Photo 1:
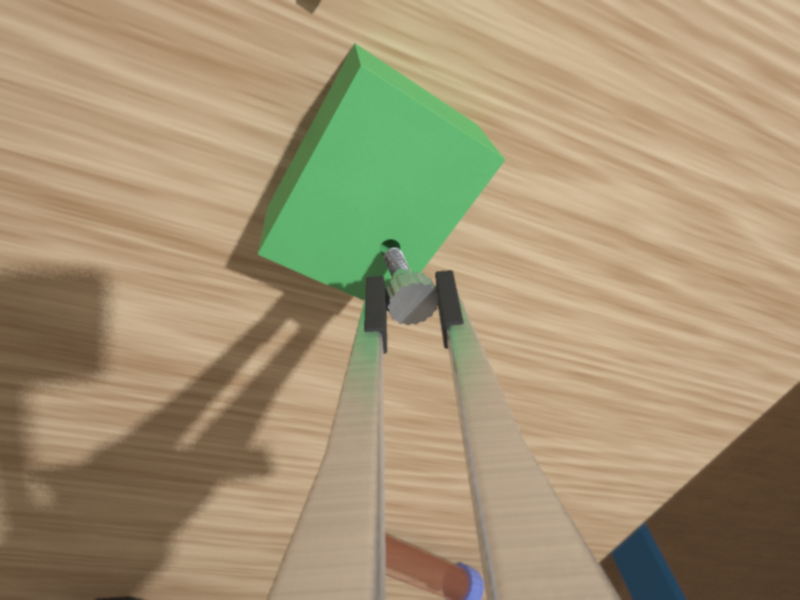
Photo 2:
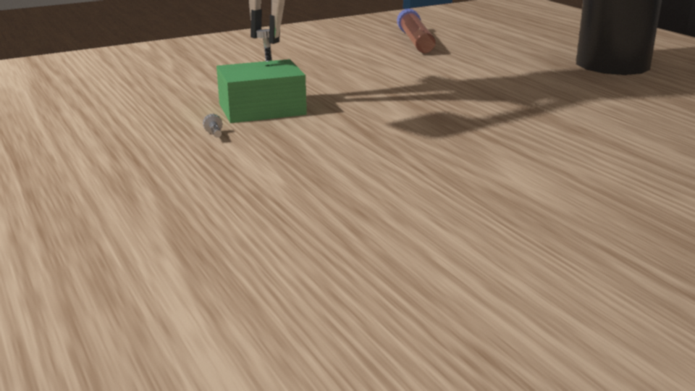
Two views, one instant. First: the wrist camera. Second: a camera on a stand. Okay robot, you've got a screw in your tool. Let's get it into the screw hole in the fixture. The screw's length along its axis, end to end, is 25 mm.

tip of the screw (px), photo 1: [393, 255]
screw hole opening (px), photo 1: [390, 248]
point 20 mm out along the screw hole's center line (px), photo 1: [397, 284]
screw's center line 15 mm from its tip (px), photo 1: [405, 284]
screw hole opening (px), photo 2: [269, 65]
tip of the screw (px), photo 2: [268, 60]
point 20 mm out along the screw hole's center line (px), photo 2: [268, 41]
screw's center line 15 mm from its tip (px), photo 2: [266, 42]
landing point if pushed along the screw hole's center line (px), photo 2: [269, 65]
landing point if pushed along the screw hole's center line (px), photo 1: [391, 249]

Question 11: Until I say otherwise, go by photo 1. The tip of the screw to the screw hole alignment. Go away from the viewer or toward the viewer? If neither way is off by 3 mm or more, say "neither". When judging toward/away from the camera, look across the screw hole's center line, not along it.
neither

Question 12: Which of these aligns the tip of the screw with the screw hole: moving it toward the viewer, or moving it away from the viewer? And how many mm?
0.6 mm toward

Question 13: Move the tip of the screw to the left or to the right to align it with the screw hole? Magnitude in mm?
0.5 mm left

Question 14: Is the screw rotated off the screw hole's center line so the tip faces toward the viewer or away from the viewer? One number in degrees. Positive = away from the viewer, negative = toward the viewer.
-3.0

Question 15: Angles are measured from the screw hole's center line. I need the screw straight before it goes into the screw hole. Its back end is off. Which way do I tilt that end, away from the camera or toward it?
Toward the camera.

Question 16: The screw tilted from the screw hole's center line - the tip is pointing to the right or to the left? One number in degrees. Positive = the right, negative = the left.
-6.6

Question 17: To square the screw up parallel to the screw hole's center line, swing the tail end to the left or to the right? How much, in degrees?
6.6° left
